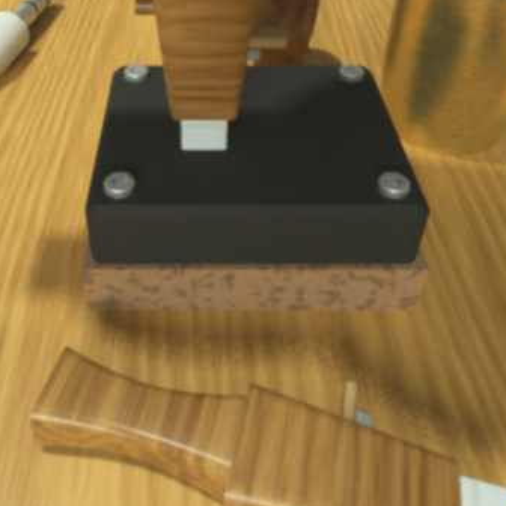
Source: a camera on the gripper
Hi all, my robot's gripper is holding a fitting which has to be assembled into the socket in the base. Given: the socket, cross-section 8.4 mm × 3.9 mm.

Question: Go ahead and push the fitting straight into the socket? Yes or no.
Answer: Yes. It's lined up and straight, so guide it straight in.

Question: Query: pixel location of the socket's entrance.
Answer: (204,144)

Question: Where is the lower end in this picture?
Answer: (204,144)

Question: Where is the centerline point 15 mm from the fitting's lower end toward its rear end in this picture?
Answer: (204,73)

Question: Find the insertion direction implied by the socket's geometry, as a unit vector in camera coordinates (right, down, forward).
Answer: [0.00, 0.81, 0.58]

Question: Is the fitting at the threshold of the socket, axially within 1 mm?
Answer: yes

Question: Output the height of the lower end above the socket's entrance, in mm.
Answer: 0.2

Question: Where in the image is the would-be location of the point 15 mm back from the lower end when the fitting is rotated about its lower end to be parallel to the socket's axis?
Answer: (204,73)

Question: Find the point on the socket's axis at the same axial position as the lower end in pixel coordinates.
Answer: (204,144)
